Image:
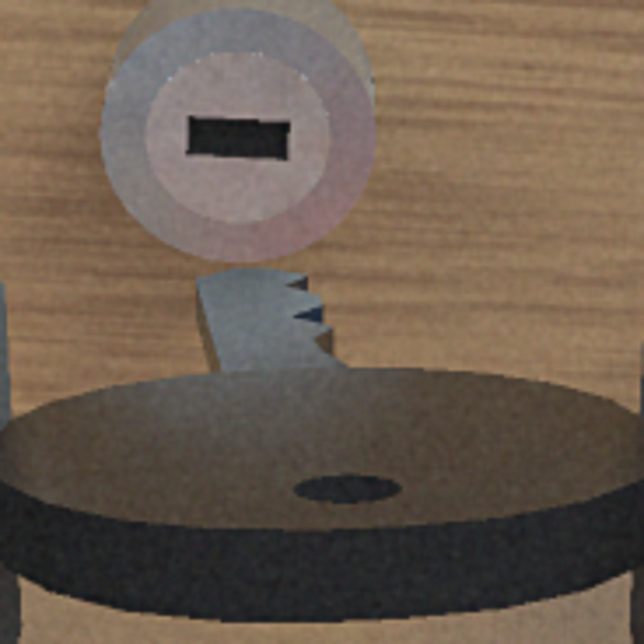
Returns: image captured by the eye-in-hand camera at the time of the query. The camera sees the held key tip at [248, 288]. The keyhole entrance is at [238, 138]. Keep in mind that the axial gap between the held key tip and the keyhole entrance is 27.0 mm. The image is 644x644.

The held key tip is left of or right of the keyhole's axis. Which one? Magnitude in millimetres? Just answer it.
1.3 mm right

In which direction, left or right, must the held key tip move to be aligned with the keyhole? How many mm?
1.3 mm left

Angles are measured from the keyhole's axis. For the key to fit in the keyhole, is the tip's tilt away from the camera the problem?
Yes

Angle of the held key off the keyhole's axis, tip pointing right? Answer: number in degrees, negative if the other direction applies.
-5

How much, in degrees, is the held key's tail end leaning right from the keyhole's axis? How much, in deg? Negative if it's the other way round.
5

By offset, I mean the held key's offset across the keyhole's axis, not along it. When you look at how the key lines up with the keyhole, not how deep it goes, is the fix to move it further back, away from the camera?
Yes

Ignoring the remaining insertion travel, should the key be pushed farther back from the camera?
Yes.
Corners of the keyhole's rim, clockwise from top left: [187, 115], [290, 121], [288, 160], [186, 154]
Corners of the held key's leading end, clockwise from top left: [231, 268], [264, 267], [265, 307], [232, 308]
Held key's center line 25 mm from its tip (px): [287, 384]
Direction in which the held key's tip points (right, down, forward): [-0.10, -0.11, 0.99]
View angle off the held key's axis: 11 degrees
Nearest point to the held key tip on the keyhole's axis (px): [222, 324]
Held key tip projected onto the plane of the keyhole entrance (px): [260, 106]
